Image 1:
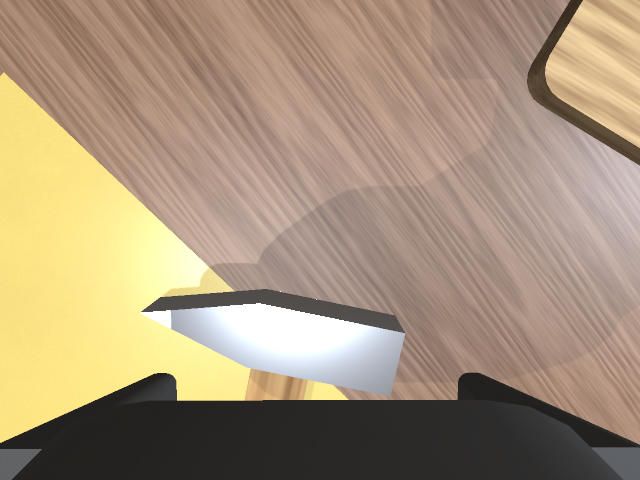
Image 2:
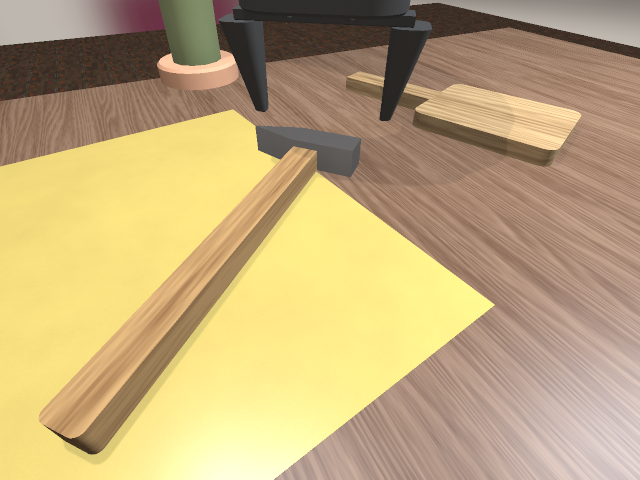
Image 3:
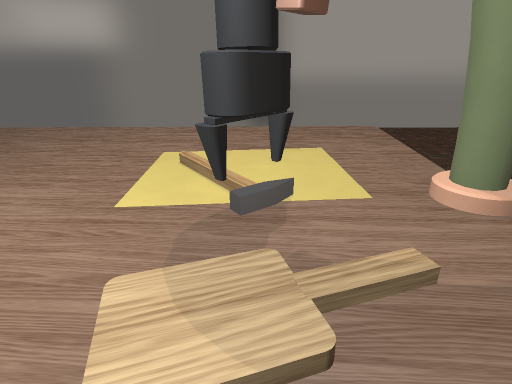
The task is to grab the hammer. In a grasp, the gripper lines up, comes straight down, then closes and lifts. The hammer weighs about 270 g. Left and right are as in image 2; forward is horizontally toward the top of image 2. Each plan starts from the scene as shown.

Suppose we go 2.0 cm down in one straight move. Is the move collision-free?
Yes.

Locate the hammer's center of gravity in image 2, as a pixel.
[305, 159]

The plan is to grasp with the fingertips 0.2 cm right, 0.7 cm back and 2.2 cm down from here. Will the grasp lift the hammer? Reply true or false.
false

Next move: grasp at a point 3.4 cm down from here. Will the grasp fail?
No.

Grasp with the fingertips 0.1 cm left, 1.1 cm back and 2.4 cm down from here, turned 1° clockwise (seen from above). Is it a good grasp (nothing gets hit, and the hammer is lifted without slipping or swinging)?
No

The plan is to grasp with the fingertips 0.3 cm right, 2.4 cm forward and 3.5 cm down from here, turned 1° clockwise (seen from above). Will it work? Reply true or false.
false

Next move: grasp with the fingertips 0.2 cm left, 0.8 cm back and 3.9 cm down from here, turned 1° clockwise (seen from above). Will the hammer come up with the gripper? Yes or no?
Yes
